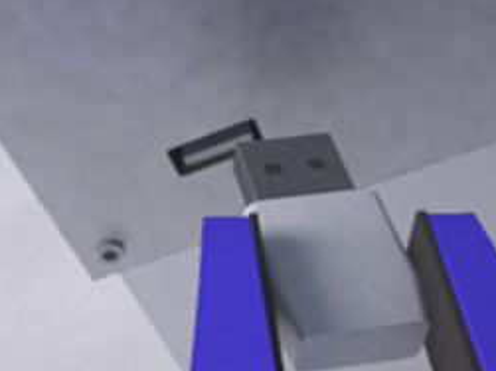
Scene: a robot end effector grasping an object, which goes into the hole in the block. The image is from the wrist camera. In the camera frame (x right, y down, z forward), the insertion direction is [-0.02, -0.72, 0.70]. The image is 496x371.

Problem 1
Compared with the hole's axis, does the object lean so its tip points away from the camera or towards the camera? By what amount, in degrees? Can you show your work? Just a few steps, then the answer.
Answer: Tip at (280, 150)
30 mm back along its center line: (355, 333)
If it were straight, that would be at (317, 325)
The difference has a component of 16.7 px away from the camera
At about 6.38 px/mm, that's 16.7 / 6.38 = 2.6 mm
Its back end leans asin(2.6 / 30) = 5° that way, so its tip points towards the camera
Final answer: Towards, 5°
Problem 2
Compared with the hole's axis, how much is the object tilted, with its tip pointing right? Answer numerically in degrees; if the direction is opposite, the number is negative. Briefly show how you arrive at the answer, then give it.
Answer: Tip at (280, 150)
30 mm back along its center line: (355, 333)
If it were straight, that would be at (317, 325)
The difference has a component of 38.2 px right
At about 9.77 px/mm, that's 38.2 / 9.77 = 3.9 mm
Its back end leans asin(3.9 / 30) = 7° that way, so its tip points left
Final answer: -7
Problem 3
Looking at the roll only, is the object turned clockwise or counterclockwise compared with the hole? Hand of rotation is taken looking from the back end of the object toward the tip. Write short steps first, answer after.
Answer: Across its tip, its midline runs from (233, 155) to (326, 145)
Matched to the hole, that would run from (235, 170) to (325, 129)
So it's rolled about 24° clockwise
Final answer: Clockwise
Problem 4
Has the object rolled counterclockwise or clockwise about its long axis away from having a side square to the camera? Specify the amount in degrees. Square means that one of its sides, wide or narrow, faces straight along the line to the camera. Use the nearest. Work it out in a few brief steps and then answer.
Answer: Across its tip, its midline runs from (233, 155) to (326, 145)
Square to the camera, that would run from (235, 169) to (325, 130)
So it's rolled about 23° clockwise
Final answer: Clockwise, 23°
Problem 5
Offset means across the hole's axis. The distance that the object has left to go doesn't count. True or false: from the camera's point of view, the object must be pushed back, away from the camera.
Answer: True
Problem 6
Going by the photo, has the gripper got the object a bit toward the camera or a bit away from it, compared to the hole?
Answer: A bit toward the camera, 4.5 mm.
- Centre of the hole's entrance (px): (215, 148)
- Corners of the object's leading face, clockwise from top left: (234, 141), (329, 130), (324, 158), (231, 169)
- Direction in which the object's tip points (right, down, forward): [-0.16, -0.75, 0.65]
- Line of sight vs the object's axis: 44°
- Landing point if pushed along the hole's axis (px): (271, 109)
